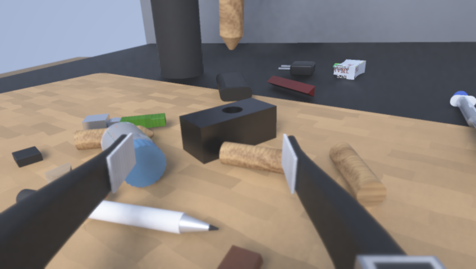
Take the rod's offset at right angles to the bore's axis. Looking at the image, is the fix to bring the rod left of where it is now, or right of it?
The fix is to bring it left.
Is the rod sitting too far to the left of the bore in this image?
No
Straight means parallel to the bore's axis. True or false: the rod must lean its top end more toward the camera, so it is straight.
False
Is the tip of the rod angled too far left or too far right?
Too far left
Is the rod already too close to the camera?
Yes
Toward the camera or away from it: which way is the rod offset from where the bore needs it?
Toward
